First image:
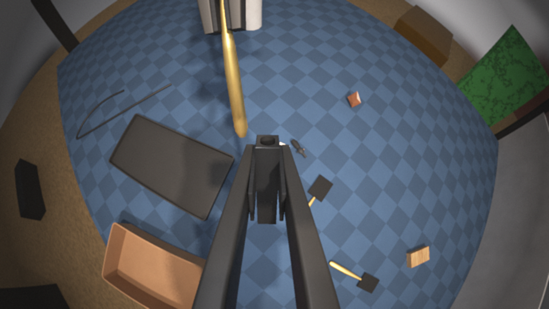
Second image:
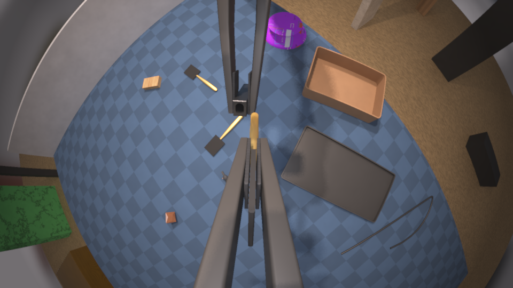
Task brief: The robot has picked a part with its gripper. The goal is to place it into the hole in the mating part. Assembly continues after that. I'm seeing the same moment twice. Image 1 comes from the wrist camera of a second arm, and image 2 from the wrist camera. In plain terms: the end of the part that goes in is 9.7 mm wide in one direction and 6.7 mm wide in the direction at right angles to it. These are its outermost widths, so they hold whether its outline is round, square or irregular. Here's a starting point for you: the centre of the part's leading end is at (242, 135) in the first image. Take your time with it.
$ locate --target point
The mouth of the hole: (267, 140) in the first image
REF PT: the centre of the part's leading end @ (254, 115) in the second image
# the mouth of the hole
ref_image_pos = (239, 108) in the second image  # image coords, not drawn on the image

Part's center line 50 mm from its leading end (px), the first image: (228, 42)
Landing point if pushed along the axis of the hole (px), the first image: (242, 135)
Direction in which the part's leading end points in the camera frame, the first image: [0.09, 0.86, 0.50]
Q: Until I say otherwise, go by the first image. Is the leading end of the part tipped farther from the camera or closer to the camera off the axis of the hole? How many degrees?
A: Farther, 0.3°
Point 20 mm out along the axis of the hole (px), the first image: (268, 103)
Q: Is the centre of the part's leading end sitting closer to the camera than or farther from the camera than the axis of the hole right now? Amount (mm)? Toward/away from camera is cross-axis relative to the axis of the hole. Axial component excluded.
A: Farther, 6.6 mm
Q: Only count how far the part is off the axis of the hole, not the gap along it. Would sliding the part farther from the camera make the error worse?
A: Yes
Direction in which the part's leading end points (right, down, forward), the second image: [0.03, -0.54, 0.84]
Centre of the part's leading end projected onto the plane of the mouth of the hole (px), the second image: (254, 115)
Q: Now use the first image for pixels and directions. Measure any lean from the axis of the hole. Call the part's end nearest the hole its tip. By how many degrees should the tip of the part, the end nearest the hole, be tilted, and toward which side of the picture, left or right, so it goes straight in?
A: 6.2° to the left
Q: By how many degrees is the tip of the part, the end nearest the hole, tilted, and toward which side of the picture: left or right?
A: 6.2° to the right
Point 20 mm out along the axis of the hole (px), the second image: (234, 118)
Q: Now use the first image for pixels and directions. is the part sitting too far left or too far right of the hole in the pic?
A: too far left
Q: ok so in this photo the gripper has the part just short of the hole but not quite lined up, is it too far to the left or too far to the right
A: too far to the left
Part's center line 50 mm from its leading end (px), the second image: (253, 146)
